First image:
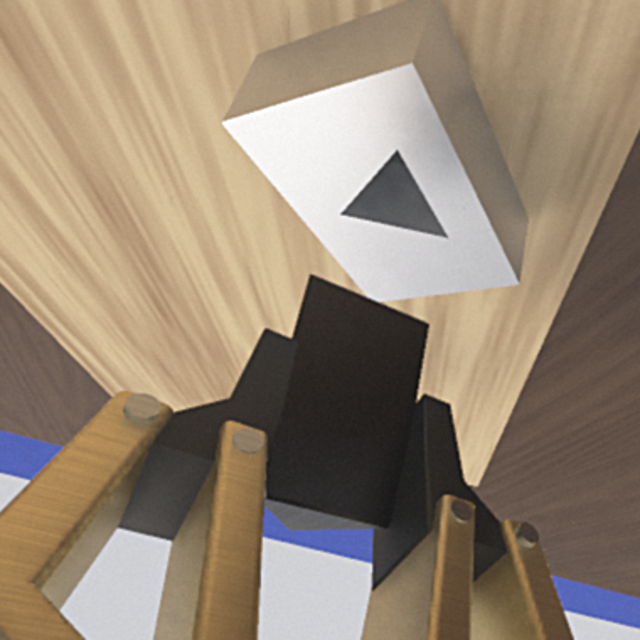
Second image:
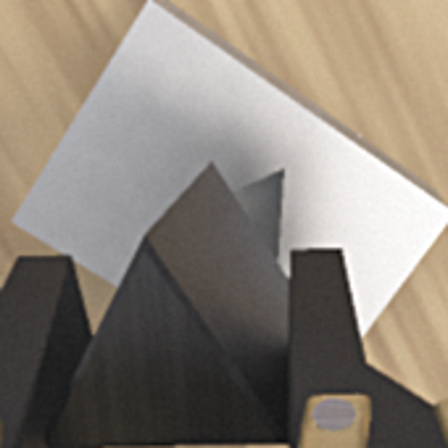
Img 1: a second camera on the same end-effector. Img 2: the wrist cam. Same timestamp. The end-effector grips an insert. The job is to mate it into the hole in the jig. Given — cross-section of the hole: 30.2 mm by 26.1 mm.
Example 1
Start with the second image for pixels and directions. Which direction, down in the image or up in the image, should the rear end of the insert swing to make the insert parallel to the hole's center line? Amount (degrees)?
0.7 degrees up
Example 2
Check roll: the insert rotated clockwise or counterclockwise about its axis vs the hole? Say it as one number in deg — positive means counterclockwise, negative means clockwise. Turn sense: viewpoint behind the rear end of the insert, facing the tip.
36.1
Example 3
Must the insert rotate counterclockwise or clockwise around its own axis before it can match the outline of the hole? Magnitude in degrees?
36.1 degrees clockwise
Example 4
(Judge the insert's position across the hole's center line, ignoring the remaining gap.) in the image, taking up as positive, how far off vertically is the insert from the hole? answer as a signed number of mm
+3.8 mm
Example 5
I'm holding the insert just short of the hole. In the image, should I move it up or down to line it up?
down
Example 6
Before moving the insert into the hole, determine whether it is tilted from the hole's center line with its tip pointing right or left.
Right
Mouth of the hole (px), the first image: (395, 203)
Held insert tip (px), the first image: (359, 313)
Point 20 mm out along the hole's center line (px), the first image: (377, 264)
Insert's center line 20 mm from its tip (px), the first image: (341, 388)
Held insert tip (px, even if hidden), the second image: (219, 263)
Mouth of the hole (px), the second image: (235, 239)
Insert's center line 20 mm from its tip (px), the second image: (199, 301)
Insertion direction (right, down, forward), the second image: [-0.07, -0.29, 0.95]
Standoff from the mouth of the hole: 32.7 mm
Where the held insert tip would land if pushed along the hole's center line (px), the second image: (235, 220)
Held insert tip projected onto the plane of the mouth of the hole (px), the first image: (388, 211)
